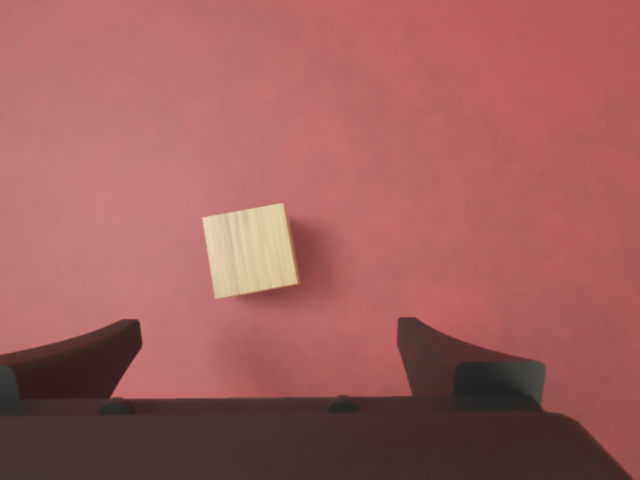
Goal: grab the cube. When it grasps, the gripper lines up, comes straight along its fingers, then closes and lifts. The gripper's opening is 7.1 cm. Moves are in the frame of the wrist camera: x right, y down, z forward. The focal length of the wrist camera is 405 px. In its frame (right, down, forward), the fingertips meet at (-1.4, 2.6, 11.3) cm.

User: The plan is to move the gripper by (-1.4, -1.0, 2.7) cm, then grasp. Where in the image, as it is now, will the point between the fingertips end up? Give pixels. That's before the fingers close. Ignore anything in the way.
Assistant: (237, 285)

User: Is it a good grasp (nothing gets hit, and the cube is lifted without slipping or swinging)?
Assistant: Yes

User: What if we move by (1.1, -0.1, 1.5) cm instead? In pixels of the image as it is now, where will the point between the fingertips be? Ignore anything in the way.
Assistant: (311, 318)

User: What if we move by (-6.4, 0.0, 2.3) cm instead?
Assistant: (88, 316)
